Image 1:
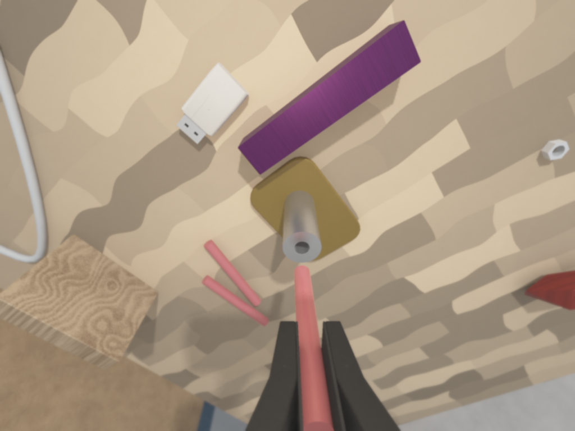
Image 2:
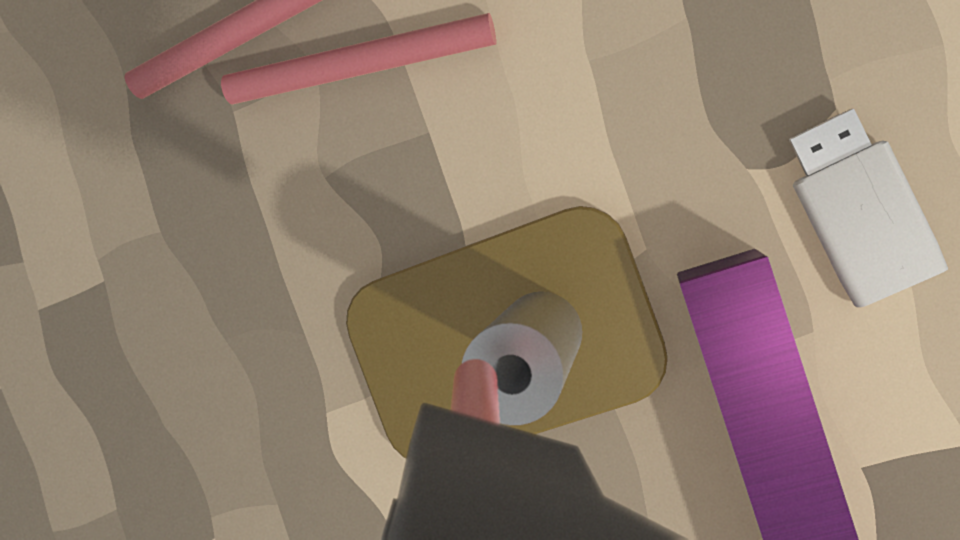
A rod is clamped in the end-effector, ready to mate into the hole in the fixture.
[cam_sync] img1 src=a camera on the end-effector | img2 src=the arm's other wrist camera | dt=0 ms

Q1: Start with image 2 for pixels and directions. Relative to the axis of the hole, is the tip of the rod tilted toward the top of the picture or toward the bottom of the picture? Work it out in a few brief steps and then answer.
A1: Tip at [475, 379]
10 mm back along its center line: [474, 398]
If it were straight, that would be at [462, 394]
The difference has a component of 4.1 px toward the bottom of the picture
At about 6.23 px/mm, that's 4.1 / 6.23 = 0.7 mm
Its rear end leans asin(0.7 / 10) = 4° that way, so its tip points toward the top of the picture
=> Up
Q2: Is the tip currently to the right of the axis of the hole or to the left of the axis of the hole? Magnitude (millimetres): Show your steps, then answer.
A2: Tip at [475, 379], hole at [511, 374]
Gap along the axis ≈ 12.4 mm
Pushed straight in, it lands at [488, 364]
Its miss has a component of 22.9 px to the left
Scale that way ≈ 5.41 px/mm
Offset = 22.9 / 5.41 = 4.2 mm
=> 4.2 mm left
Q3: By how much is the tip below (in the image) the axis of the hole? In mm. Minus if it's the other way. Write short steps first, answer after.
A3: Tip at [475, 379], hole at [511, 374]
Gap along the axis ≈ 12.4 mm
Pushed straight in, it lands at [488, 364]
Its miss has a component of 9.4 px toward the top of the picture
Scale that way ≈ 5.38 px/mm
Offset = 9.4 / 5.38 = 1.7 mm
=> -1.7
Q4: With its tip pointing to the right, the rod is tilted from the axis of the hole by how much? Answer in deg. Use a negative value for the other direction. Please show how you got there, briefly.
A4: Tip at [475, 379]
10 mm back along its center line: [474, 398]
If it were straight, that would be at [462, 394]
The difference has a component of 12.0 px to the right
At about 6.23 px/mm, that's 12.0 / 6.23 = 1.9 mm
Its rear end leans asin(1.9 / 10) = 11° that way, so its tip points to the left
=> -11
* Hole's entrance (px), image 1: [302, 247]
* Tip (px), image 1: [301, 272]
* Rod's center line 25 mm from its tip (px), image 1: [305, 308]
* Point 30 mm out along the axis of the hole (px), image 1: [305, 295]
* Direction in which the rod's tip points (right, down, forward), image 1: [0.00, -0.32, 0.95]
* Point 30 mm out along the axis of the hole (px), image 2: [479, 419]
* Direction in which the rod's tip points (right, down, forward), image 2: [0.00, -0.17, 0.99]
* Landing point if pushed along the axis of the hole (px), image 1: [300, 255]
